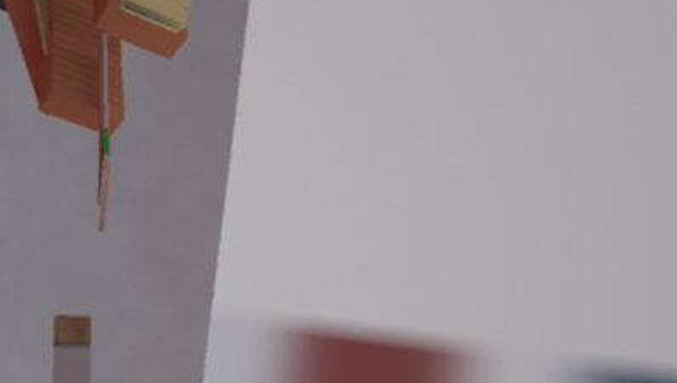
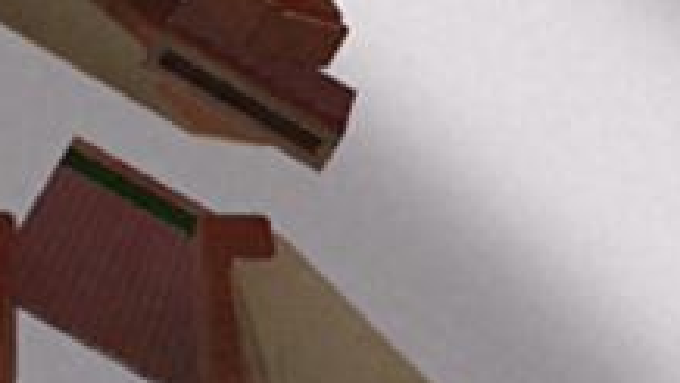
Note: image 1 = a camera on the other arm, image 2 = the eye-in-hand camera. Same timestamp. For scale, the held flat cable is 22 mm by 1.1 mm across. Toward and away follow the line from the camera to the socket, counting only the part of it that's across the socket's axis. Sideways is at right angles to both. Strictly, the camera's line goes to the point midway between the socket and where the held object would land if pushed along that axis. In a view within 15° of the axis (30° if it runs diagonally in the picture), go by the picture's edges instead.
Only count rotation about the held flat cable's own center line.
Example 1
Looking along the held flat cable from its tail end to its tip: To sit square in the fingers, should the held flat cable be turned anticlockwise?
Yes

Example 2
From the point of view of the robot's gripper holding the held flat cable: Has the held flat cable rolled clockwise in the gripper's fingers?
Yes
